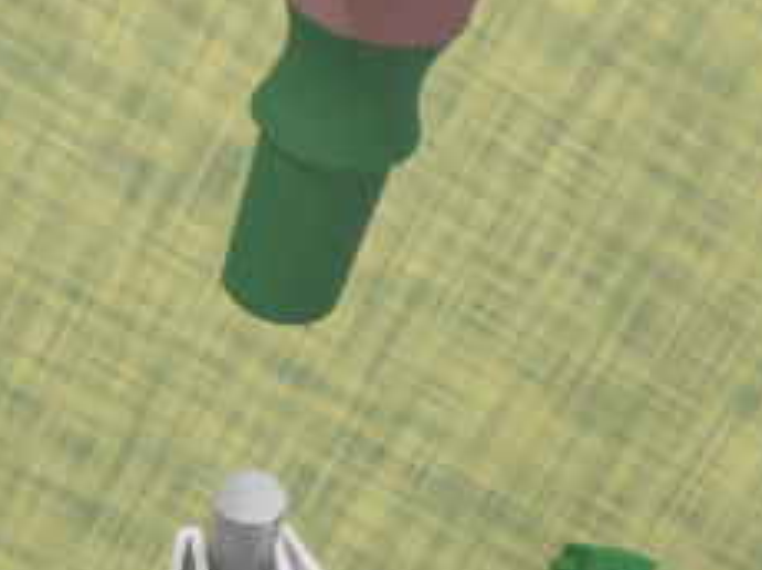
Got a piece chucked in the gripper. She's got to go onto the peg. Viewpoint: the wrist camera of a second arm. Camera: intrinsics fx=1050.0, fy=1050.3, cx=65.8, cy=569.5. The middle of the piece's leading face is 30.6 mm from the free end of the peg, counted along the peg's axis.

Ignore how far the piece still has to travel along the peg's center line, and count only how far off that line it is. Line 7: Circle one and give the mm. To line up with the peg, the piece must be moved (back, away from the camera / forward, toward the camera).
Forward, toward the camera, 9 mm
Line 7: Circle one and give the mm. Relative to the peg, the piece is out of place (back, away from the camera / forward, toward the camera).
Back, away from the camera, 9 mm
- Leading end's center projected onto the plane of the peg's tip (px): (248, 453)
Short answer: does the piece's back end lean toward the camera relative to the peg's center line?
Yes
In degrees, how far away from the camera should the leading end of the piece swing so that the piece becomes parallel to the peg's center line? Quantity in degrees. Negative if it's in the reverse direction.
-3
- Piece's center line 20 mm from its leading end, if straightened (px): (307, 138)
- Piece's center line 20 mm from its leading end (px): (325, 146)
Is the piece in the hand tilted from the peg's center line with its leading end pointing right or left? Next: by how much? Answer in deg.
Left, 6°
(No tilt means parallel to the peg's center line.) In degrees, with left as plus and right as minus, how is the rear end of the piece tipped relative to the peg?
-6°
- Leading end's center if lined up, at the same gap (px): (282, 329)
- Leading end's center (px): (280, 285)
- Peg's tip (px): (249, 496)
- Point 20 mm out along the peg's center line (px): (270, 394)
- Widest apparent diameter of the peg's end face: 74 px
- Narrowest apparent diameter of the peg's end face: 53 px
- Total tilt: 7°
